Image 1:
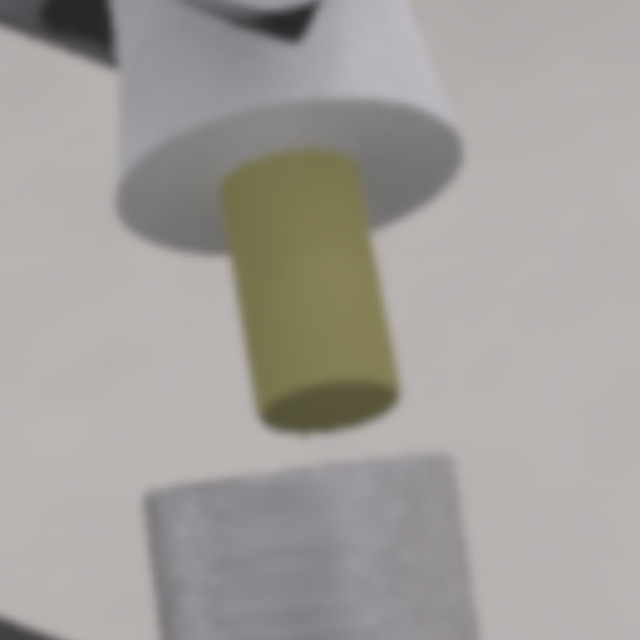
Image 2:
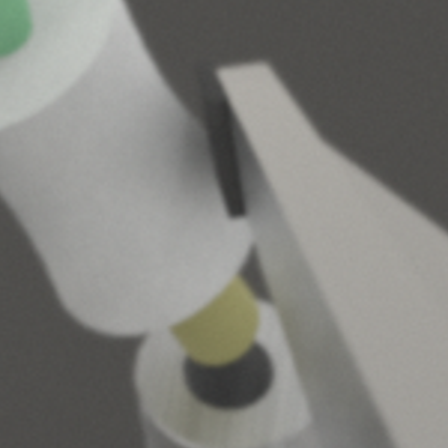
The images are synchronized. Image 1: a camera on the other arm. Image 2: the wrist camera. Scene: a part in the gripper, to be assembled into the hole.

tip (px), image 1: [329, 408]
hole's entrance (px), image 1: [296, 471]
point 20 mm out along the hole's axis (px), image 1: [252, 150]
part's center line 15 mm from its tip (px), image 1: [290, 190]
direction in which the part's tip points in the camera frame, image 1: [0.11, 0.87, -0.48]
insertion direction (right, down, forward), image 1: [0.12, 0.98, -0.14]
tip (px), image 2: [221, 327]
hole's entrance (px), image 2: [228, 370]
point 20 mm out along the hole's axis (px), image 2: [210, 239]
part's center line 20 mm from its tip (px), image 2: [134, 207]
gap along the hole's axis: 4 mm
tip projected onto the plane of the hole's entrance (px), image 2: [224, 349]
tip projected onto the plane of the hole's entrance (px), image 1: [337, 465]
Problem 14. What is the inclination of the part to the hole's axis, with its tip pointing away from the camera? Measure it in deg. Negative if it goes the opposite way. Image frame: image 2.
0
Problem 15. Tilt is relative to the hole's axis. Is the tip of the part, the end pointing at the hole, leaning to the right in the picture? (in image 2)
Yes
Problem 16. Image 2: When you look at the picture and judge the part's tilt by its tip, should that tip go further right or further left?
The tip should go further left.
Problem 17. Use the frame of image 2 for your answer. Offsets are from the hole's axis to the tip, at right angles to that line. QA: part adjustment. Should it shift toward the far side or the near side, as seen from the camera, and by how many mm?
Near side, 3 mm
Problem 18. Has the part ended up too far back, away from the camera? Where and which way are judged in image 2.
Yes
